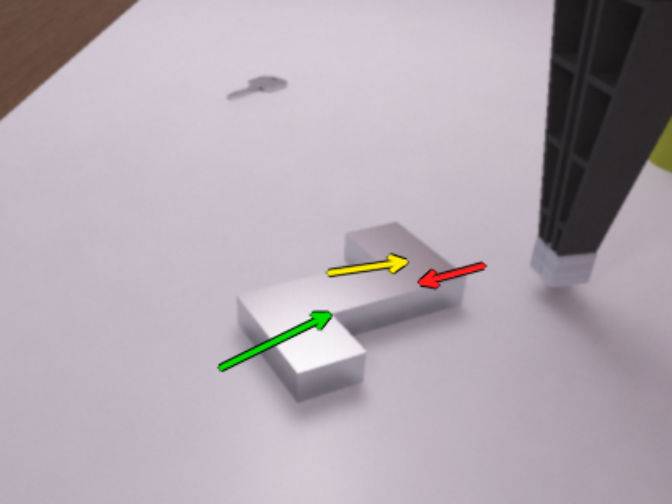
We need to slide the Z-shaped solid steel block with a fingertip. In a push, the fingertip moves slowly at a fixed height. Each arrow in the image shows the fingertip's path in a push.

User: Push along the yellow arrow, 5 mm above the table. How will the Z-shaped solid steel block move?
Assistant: It slides, and turns clockwise by about 20° (seen from above).
